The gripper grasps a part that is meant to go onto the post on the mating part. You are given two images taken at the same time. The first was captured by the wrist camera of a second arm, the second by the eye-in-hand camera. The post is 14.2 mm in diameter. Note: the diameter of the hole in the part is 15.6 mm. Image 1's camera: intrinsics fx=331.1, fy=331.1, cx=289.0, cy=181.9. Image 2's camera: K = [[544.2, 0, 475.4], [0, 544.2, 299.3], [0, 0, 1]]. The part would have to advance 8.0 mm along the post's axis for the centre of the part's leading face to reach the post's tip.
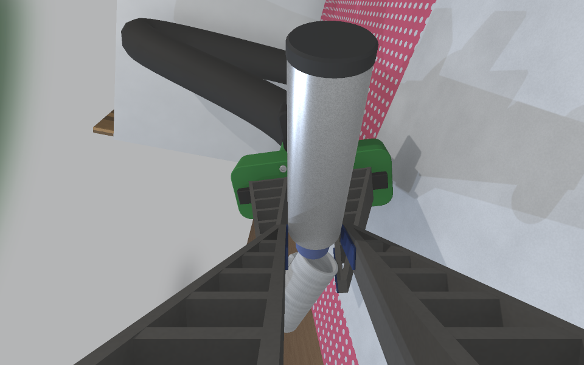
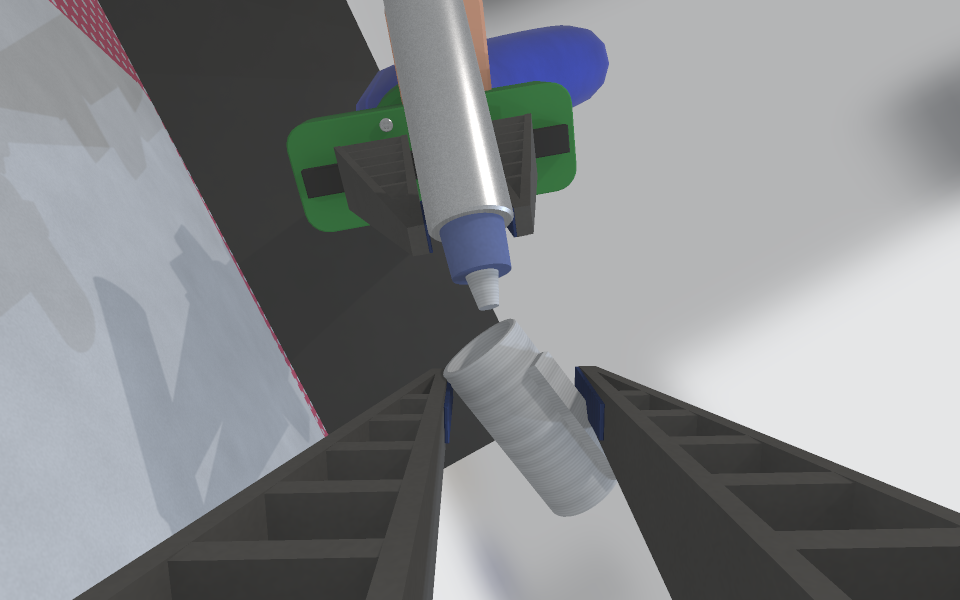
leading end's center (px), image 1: (319, 258)
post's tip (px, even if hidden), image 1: (311, 254)
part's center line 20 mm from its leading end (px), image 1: (297, 290)
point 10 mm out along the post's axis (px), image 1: (310, 266)
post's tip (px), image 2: (489, 307)
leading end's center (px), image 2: (478, 346)
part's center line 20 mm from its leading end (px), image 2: (537, 422)
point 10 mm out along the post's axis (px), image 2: (499, 354)
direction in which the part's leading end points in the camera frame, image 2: [-0.61, -0.78, -0.14]
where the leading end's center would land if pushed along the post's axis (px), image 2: (470, 307)
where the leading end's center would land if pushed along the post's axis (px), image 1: (321, 248)
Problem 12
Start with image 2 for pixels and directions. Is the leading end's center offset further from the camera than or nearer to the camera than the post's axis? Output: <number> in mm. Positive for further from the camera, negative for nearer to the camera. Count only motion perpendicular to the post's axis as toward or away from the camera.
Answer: -3.0
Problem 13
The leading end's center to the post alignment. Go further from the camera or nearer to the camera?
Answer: further
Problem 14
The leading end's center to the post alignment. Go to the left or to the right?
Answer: right
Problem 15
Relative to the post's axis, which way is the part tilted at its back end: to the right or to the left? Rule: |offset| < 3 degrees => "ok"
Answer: right
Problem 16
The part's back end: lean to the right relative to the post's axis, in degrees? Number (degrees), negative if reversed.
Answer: 25
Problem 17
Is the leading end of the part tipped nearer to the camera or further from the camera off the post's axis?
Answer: nearer
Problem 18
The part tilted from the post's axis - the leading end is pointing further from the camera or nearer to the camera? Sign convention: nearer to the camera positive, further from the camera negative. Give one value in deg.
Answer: 23
